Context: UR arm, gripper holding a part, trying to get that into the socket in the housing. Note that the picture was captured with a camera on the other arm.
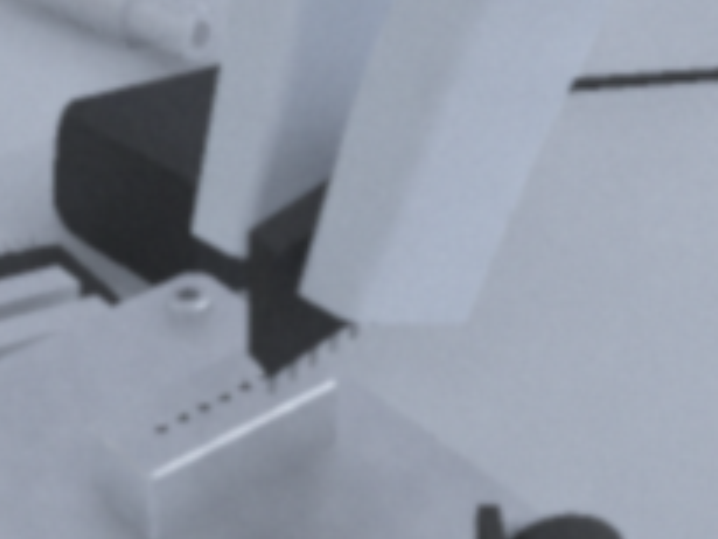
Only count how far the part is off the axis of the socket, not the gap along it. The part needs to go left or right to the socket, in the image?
Left
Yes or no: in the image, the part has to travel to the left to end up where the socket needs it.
Yes
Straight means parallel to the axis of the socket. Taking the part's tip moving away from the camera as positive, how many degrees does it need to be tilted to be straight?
-21°
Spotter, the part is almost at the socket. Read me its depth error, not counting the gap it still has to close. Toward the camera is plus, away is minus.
-3 mm
